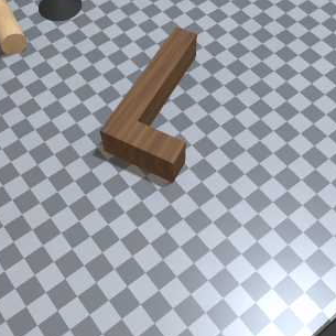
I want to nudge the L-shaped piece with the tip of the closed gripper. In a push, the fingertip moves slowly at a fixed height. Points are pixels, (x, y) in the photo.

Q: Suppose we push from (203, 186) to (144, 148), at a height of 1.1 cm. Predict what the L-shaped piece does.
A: It slides, and turns clockwise by about 25° (seen from above).
